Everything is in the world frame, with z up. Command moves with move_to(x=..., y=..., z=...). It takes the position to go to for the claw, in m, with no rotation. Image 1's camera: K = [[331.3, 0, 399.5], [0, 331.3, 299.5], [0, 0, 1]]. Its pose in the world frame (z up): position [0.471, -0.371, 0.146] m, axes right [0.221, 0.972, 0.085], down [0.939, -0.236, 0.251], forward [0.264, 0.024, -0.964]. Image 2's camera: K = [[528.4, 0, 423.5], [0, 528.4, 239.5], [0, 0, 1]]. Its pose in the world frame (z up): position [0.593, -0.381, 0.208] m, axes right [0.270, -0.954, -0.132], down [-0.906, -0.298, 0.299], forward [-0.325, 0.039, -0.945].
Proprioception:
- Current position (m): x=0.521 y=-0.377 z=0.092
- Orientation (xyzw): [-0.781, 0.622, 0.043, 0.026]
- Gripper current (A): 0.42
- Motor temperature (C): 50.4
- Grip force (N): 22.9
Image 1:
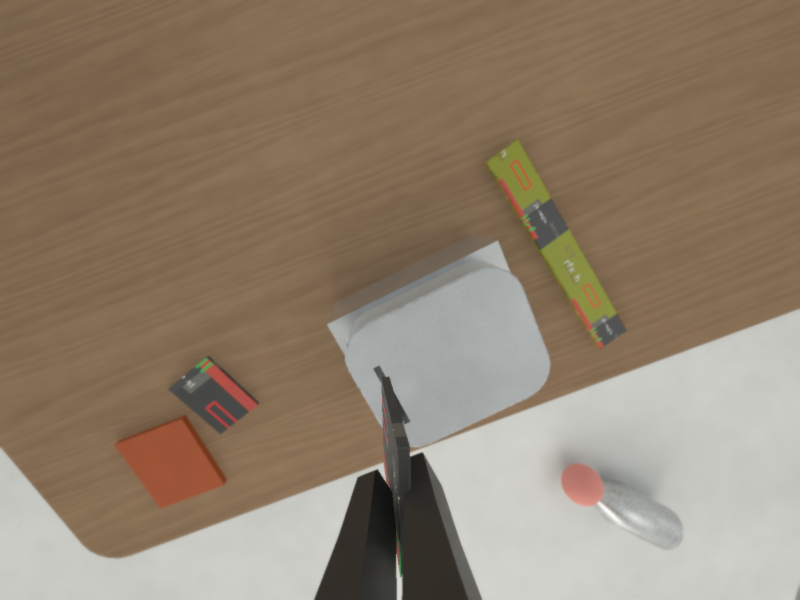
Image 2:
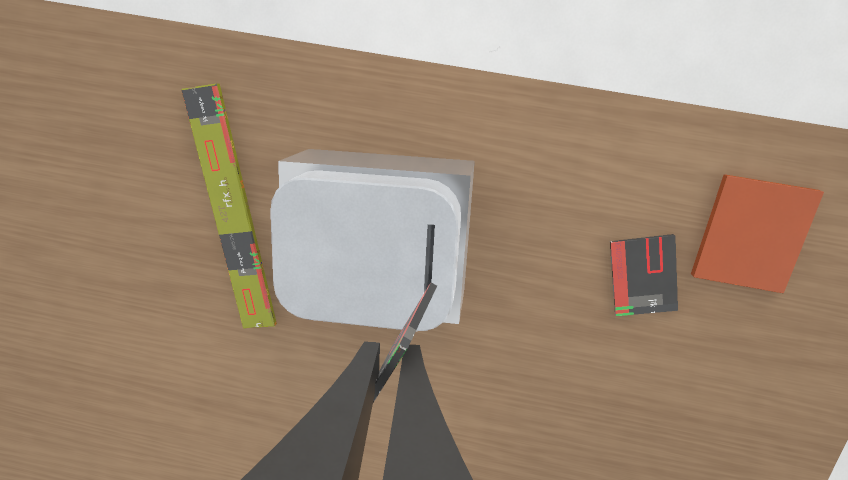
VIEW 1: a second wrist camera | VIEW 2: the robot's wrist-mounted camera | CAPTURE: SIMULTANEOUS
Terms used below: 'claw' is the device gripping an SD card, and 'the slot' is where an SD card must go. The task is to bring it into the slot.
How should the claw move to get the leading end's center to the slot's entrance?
move_to(x=0.529, y=-0.376, z=0.067)
